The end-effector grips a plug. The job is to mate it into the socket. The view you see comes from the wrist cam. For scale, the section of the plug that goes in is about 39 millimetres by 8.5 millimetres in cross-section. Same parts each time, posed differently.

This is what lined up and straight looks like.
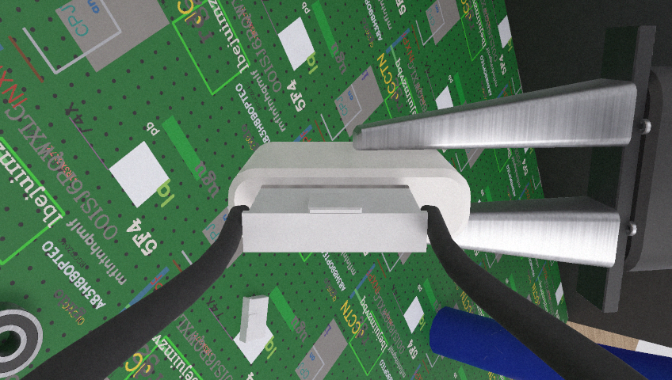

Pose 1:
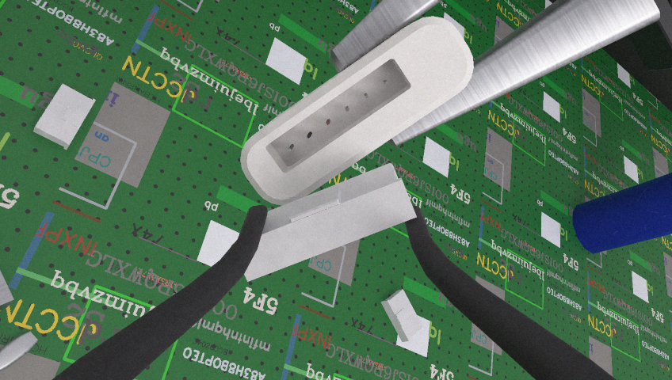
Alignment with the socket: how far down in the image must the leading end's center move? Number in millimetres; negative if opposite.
-22.6
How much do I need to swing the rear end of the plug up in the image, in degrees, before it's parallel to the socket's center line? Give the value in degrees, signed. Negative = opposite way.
0
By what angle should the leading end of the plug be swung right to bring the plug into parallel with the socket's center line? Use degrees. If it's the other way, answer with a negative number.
-1
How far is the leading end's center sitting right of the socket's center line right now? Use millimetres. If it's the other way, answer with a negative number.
-2.6
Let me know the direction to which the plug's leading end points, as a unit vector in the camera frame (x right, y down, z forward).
[0.03, -0.23, 0.97]
